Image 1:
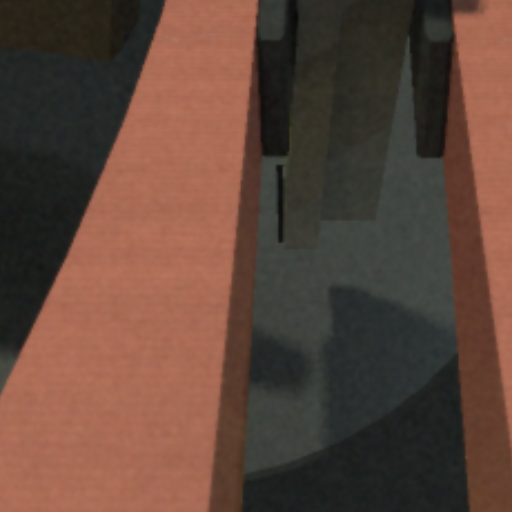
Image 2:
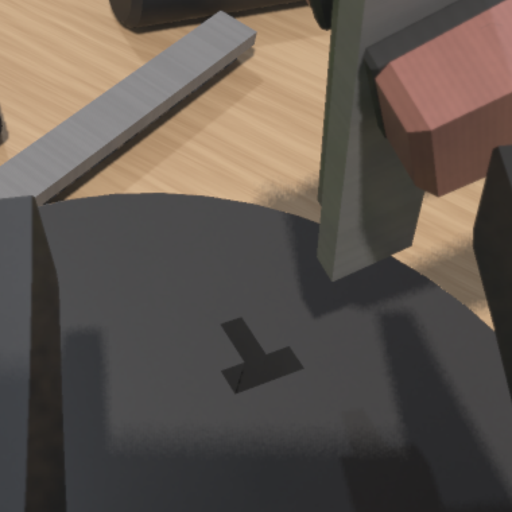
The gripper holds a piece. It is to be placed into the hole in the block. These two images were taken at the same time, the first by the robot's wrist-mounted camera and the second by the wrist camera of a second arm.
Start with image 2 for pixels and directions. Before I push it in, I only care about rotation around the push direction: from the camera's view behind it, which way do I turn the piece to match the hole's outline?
Counterclockwise
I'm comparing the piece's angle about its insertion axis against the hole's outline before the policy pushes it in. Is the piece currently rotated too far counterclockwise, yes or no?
No.
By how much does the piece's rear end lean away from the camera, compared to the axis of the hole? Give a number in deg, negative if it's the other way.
-15.6
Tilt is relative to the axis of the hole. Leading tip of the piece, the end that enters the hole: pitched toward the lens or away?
Away
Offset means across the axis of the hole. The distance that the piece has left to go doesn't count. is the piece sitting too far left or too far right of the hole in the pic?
too far right
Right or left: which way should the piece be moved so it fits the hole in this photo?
left
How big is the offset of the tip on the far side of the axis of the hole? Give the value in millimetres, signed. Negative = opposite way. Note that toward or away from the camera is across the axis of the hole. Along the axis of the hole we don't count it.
2.7
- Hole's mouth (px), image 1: (316, 203)
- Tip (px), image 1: (329, 210)
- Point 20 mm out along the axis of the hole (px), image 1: (344, 164)
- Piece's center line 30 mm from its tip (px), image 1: (346, 57)
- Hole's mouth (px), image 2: (250, 350)
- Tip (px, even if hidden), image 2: (349, 231)
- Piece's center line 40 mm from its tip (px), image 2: (379, 12)
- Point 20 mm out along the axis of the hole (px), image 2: (278, 255)
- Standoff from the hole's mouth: 25.0 mm
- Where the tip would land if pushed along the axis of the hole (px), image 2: (305, 352)
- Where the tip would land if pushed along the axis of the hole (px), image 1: (295, 254)
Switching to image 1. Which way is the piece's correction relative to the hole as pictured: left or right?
Right
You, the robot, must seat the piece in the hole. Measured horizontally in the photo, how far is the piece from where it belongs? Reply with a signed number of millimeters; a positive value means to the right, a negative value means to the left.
-2.9 mm
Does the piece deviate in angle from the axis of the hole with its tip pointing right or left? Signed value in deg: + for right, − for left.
6.7
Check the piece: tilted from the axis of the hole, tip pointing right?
Yes
